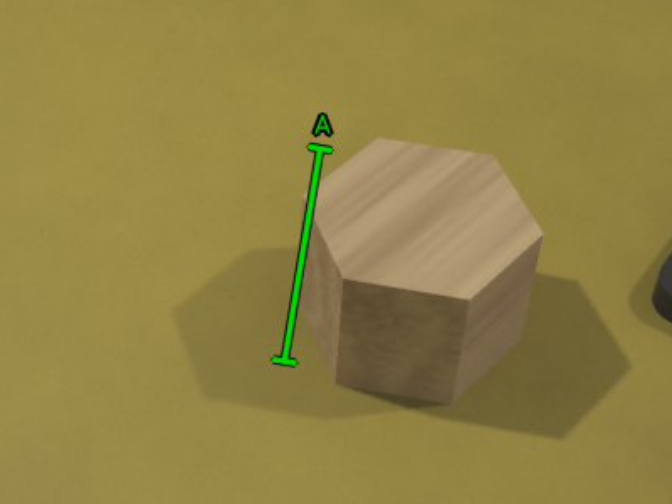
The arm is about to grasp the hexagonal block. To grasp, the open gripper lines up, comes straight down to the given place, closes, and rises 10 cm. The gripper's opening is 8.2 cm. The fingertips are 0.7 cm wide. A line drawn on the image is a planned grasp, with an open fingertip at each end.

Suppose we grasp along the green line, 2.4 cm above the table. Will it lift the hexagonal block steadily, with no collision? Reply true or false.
false
